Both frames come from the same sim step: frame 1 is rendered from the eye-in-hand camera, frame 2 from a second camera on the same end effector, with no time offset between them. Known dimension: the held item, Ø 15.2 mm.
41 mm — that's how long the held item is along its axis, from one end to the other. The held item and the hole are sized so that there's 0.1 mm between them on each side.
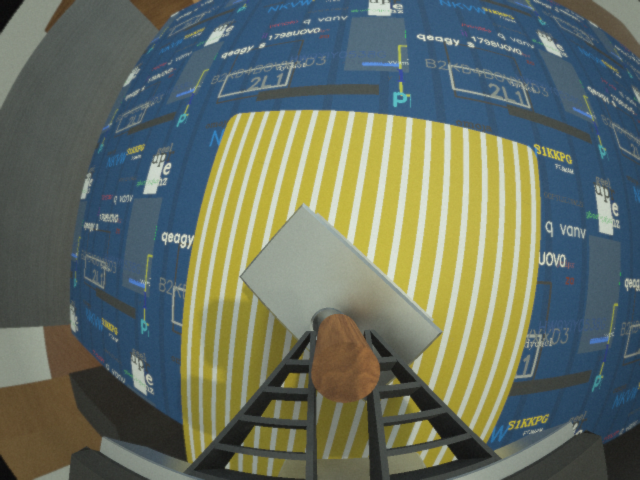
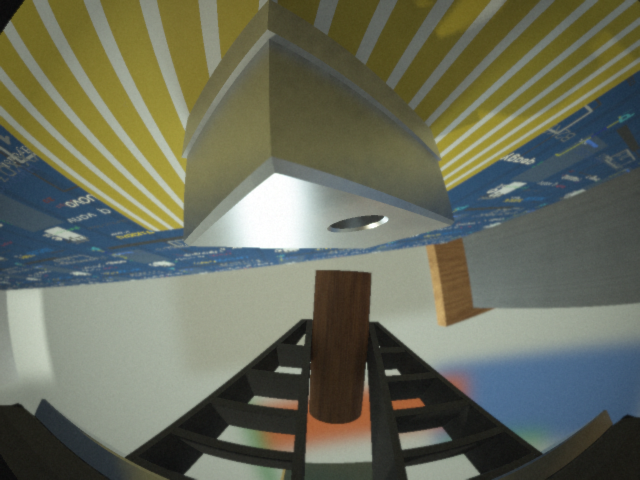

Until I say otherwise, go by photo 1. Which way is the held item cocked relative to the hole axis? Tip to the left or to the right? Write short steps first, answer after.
Tip at (338, 333)
30 mm back along its center line: (342, 358)
If it were straight, that would be at (320, 359)
The difference has a component of 22.4 px to the right
At about 3.75 px/mm, that's 22.4 / 3.75 = 6.0 mm
Its tail end leans asin(6.0 / 30) = 12° that way, so its tip points to the left
Answer: Left
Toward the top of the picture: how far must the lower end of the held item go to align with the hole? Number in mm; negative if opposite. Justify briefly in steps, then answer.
Tip at (338, 333), hole at (329, 326)
Gap along the axis ≈ 12.3 mm
Pushed straight in, it lands at (342, 326)
Its miss has a component of 1.2 px toward the top of the picture
Scale that way ≈ 2.22 px/mm
Offset = 1.2 / 2.22 = 0.5 mm
Answer: -0.5
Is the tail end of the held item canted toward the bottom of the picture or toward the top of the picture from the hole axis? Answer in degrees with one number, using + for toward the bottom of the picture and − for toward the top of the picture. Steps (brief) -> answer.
Tip at (338, 333)
30 mm back along its center line: (342, 358)
If it were straight, that would be at (320, 359)
The difference has a component of 1.5 px toward the top of the picture
At about 3.44 px/mm, that's 1.5 / 3.44 = 0.4 mm
Its tail end leans asin(0.4 / 30) = 1° that way, so its tip points toward the bottom of the picture
Answer: -1
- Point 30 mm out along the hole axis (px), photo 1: (310, 346)
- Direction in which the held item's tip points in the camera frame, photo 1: [-0.02, 0.13, 0.99]
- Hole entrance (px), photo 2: (357, 224)
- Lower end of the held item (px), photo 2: (343, 271)
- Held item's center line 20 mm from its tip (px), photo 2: (339, 344)
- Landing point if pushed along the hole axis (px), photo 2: (336, 227)
